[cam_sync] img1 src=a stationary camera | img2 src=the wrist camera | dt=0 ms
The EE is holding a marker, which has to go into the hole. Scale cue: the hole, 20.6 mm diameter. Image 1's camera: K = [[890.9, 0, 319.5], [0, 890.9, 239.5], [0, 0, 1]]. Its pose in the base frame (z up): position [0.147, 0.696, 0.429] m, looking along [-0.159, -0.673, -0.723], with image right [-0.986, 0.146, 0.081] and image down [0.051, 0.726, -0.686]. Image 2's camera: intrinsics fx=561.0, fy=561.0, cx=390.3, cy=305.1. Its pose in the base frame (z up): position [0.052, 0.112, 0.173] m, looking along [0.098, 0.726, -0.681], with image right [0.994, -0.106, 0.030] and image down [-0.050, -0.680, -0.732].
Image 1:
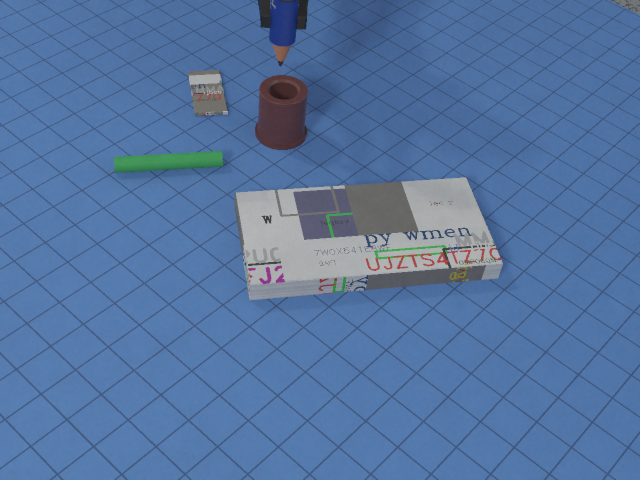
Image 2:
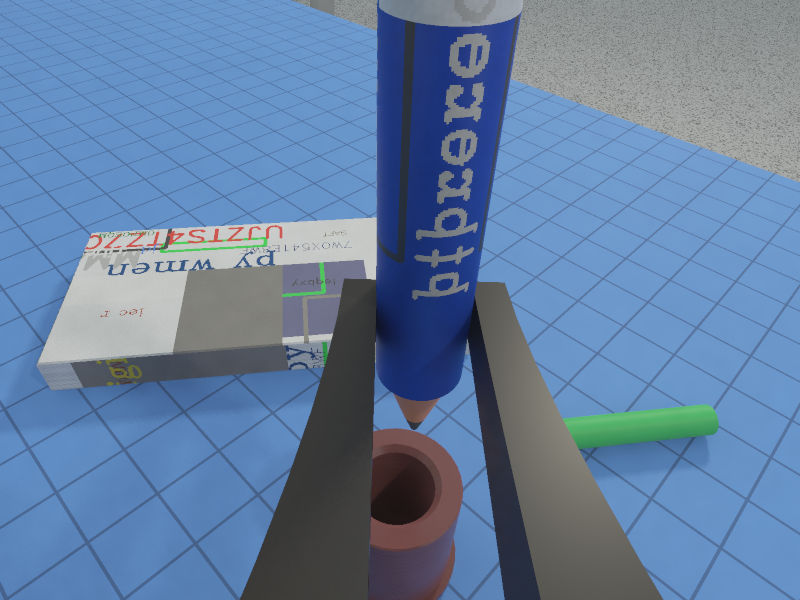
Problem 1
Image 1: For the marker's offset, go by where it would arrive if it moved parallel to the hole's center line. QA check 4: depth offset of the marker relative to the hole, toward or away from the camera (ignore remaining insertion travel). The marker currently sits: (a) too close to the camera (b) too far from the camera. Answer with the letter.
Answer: a
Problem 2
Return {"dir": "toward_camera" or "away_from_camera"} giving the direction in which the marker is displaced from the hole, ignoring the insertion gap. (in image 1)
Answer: {"dir": "toward_camera"}
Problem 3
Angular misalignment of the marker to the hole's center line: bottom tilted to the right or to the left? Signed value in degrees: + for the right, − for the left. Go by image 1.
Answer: -1
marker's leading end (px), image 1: (280, 65)
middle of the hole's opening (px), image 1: (283, 89)
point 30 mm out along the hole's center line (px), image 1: (285, 54)
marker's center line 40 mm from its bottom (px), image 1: (284, 15)
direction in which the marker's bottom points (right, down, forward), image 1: [-0.09, 0.69, 0.72]
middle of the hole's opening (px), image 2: (396, 483)
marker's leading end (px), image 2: (414, 426)
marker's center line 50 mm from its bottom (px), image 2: (427, 259)
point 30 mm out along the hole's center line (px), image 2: (401, 414)
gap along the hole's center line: 21.9 mm
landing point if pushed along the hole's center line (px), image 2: (409, 475)
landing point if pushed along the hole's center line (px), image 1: (278, 91)
